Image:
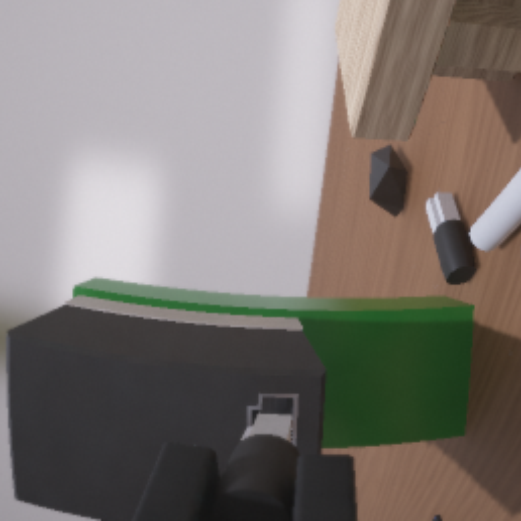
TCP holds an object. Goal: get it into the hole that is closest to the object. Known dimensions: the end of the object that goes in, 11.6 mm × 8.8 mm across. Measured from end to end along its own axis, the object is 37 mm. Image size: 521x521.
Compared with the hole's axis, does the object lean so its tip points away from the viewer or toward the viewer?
away
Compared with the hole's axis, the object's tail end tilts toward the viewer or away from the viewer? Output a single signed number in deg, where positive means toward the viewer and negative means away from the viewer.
5
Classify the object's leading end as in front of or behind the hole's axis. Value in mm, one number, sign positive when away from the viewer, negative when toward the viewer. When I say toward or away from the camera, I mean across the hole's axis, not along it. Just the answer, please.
-1.1
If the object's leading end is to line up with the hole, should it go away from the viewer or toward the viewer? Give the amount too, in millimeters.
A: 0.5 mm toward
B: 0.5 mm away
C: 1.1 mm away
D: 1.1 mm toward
C
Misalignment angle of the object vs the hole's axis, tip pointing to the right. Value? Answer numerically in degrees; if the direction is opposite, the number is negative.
9
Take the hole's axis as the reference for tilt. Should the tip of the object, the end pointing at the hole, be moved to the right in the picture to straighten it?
No
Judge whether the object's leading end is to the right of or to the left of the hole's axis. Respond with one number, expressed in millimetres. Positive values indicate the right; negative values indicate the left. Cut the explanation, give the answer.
-1.2
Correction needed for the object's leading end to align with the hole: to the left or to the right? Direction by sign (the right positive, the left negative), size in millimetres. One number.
1.2
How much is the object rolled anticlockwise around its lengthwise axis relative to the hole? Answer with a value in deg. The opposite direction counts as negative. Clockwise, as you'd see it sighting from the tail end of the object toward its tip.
2
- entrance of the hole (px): (277, 420)
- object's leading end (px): (275, 439)
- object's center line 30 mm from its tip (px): (256, 505)
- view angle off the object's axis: 22 degrees
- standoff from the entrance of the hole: 12.5 mm
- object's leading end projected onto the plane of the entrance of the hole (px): (270, 417)
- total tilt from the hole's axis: 10 degrees
